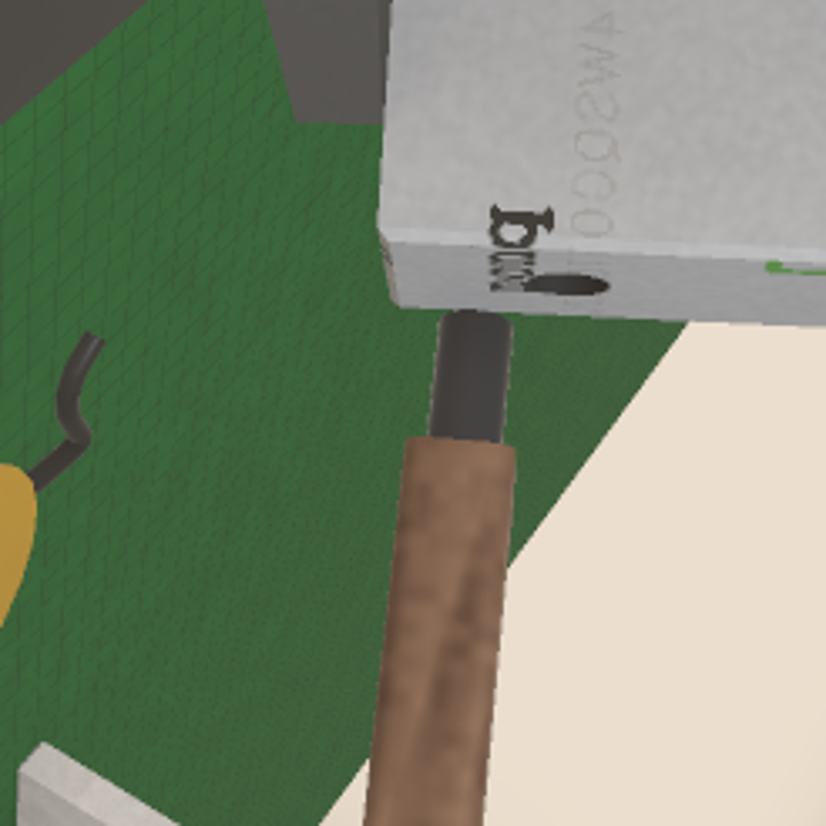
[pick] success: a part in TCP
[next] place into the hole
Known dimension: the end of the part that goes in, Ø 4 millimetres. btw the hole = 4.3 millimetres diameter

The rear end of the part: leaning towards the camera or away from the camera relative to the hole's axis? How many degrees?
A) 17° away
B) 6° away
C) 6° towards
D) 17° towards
C

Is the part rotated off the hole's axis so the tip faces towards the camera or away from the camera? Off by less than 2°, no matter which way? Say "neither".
away

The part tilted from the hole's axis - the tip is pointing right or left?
right

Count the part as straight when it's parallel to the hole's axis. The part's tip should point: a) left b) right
a

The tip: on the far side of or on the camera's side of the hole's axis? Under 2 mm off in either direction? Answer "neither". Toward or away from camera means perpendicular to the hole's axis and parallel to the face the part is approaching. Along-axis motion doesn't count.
far side

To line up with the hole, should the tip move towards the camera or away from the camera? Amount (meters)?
0.003 m towards
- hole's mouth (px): (568, 284)
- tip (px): (476, 322)
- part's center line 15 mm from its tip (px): (448, 598)
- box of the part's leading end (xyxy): [439, 308, 513, 334]
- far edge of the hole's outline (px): (567, 295)
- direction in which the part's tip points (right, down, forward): [0.08, -0.94, 0.32]
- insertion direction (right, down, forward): [0.04, -0.97, 0.23]
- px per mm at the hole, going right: 19.4
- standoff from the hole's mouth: 0.001 m
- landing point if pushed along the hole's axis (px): (478, 297)
